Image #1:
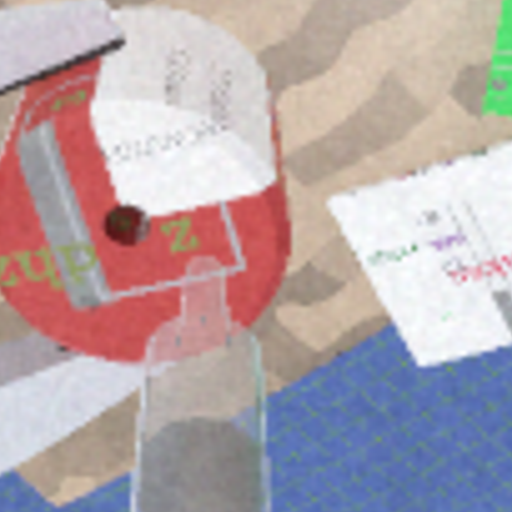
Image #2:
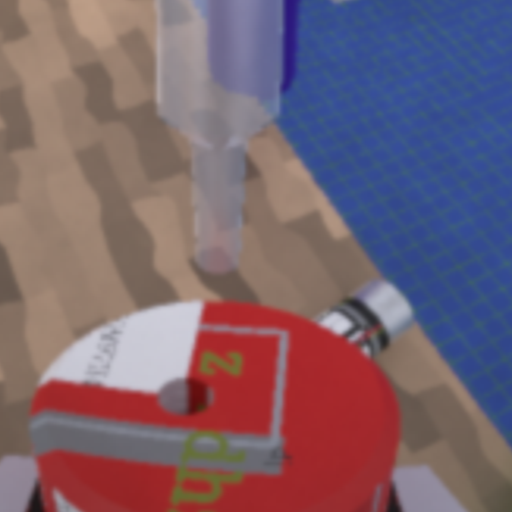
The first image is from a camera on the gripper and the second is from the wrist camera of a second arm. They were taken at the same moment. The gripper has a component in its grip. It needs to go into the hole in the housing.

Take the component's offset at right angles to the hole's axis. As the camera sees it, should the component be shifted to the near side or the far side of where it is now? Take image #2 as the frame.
the near side
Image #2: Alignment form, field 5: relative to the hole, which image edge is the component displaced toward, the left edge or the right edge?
Right edge
